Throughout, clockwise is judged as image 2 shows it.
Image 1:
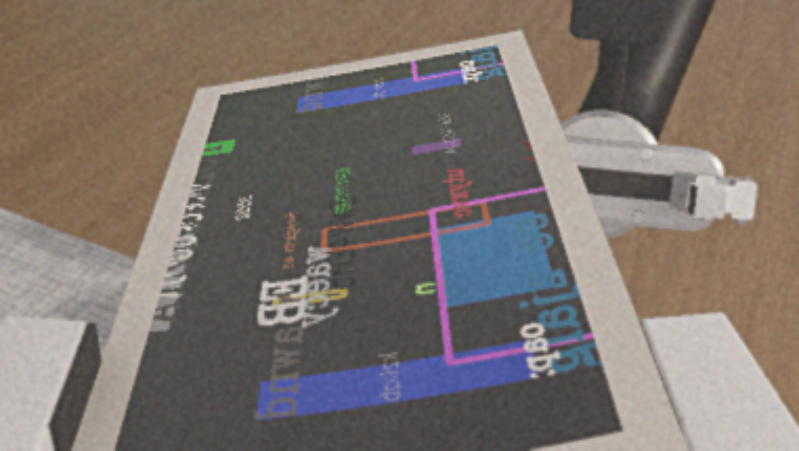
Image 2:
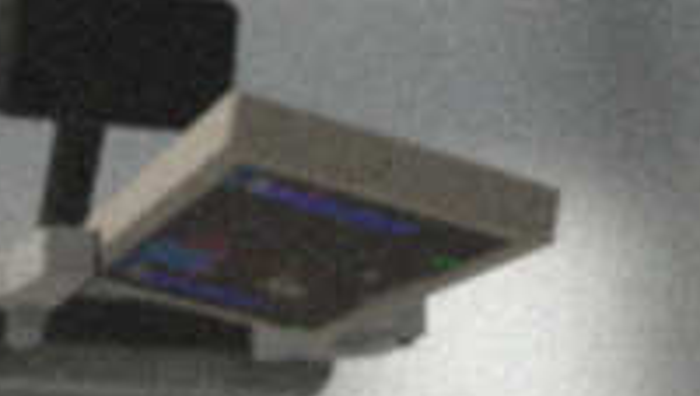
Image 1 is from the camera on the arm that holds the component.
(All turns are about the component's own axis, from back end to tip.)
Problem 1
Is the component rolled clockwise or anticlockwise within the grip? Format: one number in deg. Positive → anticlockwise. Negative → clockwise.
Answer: -10.8
